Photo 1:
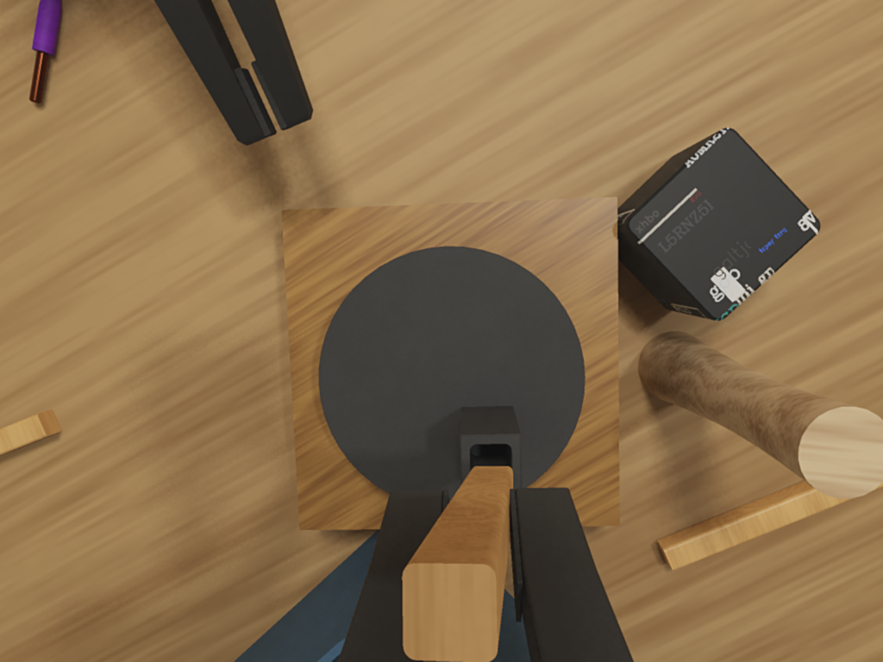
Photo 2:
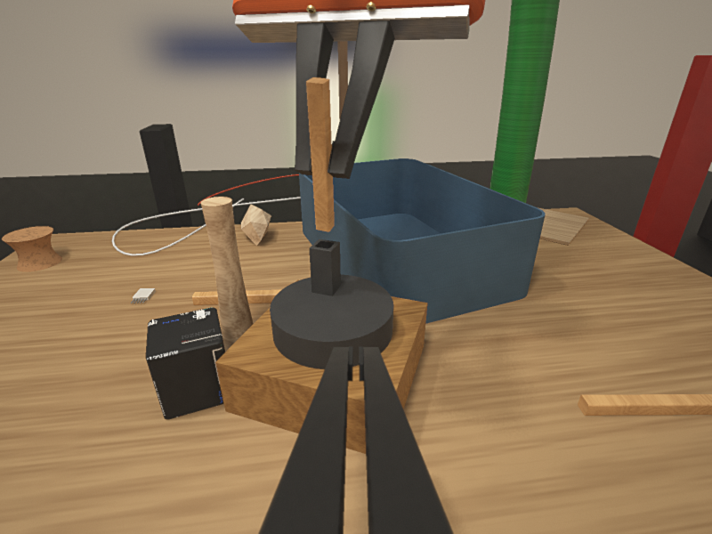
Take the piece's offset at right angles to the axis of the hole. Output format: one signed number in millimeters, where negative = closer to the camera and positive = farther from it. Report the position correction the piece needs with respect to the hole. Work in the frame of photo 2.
-1.5

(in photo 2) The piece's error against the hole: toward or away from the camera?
Away

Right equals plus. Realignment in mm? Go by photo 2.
-0.8 mm

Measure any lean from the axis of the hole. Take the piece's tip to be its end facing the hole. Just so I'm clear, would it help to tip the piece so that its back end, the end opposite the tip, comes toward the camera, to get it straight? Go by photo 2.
No

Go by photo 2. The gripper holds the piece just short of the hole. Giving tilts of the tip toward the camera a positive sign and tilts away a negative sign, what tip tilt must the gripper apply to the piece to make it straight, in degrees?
+12°
